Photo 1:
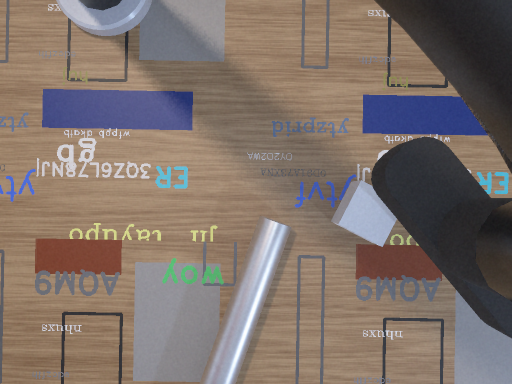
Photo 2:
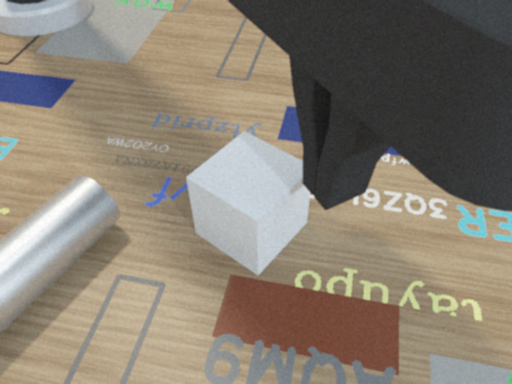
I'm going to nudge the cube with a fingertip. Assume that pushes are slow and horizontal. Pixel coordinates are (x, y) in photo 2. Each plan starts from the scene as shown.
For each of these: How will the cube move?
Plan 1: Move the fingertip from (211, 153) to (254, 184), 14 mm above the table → It slides, and turns clockwise by about 30° (seen from above).
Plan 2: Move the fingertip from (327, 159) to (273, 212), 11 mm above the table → It slides, and turns clockwise by about 25° (seen from above).
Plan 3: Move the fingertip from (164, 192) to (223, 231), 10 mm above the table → It slides, and turns counterclockwise by about 45° (seen from above).
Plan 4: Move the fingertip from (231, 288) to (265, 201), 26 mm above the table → It slides, and turns counterclockwise by about 35° (seen from above).
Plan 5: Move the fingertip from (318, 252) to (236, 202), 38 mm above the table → It slides, and turns clockwise by about 35° (seen from above).
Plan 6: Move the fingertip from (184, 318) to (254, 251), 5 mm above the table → It slides, and turns counterclockwise by about 10° (seen from above).
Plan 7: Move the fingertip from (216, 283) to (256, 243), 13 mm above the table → It slides, and turns counterclockwise by about 15° (seen from above).
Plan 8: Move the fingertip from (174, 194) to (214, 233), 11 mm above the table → It slides, and turns counterclockwise by about 45° (seen from above).
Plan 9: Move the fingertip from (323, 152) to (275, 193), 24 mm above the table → It slides, and turns clockwise by about 25° (seen from above).
